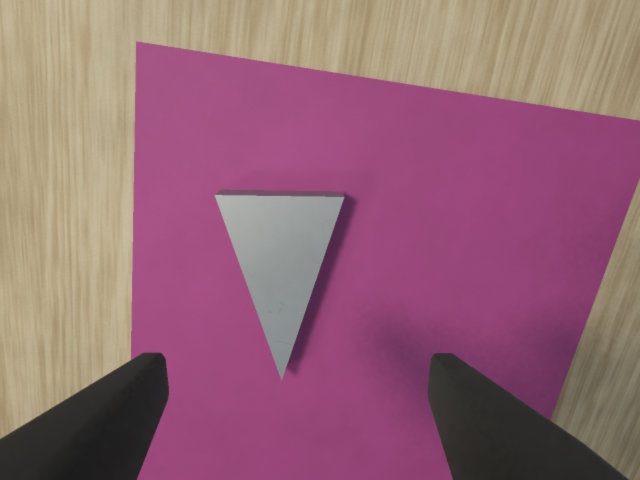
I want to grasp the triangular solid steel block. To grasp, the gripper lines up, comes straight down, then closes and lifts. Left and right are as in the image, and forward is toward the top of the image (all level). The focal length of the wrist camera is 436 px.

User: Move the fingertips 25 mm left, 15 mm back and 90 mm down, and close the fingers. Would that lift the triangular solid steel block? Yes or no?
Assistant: No

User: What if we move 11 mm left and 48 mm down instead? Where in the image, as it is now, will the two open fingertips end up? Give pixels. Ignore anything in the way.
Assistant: (178, 296) and (366, 297)

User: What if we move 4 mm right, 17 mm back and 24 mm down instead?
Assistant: (207, 374) and (417, 375)

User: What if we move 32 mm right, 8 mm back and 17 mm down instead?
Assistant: (292, 362) and (514, 362)

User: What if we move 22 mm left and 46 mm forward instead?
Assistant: (50, 203) and (350, 205)
